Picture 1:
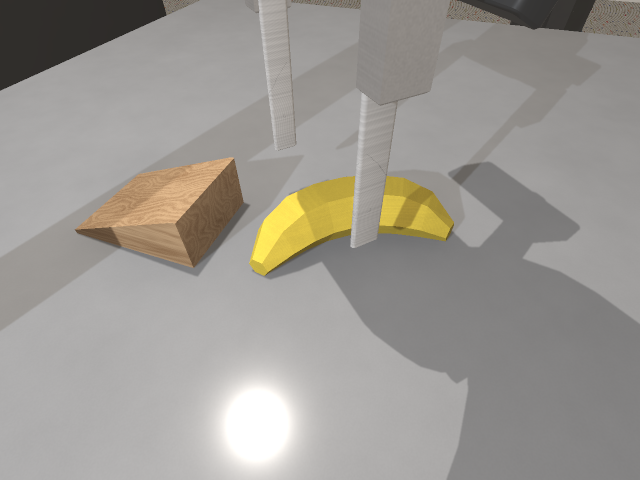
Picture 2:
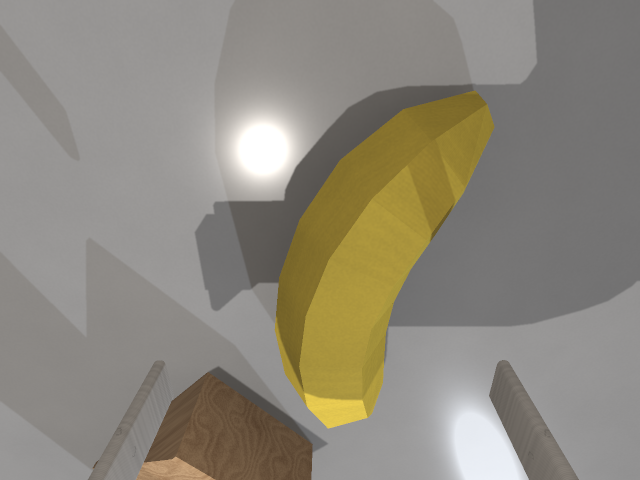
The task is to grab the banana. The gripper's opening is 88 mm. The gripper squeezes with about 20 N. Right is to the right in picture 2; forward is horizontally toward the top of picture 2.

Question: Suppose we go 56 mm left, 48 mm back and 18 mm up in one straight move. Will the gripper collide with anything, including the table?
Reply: No
